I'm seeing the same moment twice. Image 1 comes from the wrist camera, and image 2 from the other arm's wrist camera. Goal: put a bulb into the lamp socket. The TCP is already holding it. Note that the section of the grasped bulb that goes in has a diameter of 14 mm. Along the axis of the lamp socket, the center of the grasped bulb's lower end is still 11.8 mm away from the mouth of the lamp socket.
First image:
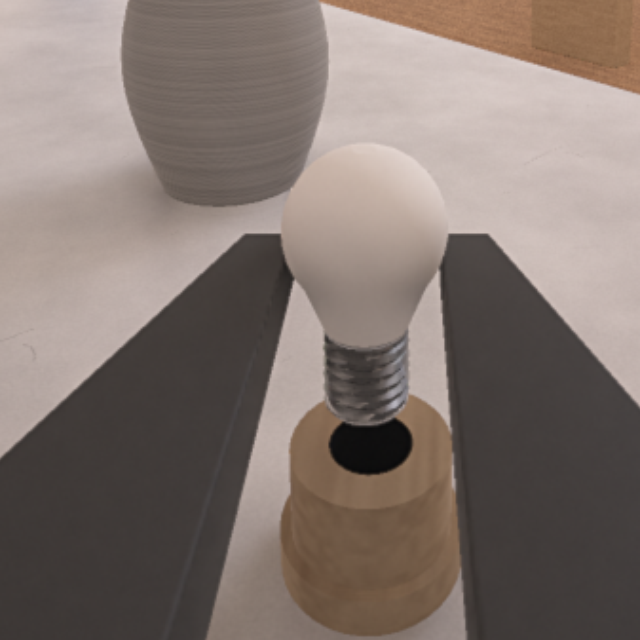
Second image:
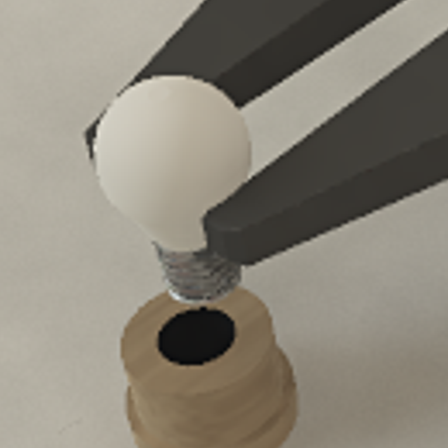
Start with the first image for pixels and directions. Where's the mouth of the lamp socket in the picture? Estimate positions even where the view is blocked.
[371, 442]
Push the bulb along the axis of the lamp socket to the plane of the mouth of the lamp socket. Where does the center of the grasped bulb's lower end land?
[367, 460]
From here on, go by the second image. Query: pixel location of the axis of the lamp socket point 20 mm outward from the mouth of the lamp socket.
[177, 258]
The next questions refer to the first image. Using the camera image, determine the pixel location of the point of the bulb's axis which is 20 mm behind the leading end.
[365, 286]
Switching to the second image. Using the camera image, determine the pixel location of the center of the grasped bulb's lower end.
[204, 279]
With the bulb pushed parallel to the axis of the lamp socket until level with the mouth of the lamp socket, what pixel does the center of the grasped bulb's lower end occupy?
[214, 324]
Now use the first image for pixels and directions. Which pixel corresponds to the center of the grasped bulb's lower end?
[366, 398]
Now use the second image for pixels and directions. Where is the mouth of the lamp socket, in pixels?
[196, 336]
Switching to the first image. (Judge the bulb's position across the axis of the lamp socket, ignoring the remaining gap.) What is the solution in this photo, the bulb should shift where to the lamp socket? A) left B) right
B
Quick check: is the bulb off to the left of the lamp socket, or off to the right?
It's off to the left.
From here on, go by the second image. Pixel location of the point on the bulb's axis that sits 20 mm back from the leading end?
[184, 197]
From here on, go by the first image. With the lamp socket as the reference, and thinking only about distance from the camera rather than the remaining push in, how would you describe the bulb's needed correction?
Further from the camera
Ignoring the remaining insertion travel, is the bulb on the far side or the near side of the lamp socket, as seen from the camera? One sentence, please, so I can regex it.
It is on the near side.
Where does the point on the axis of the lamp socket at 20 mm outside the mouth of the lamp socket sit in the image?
[370, 337]
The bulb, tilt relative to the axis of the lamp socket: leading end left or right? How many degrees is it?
0°
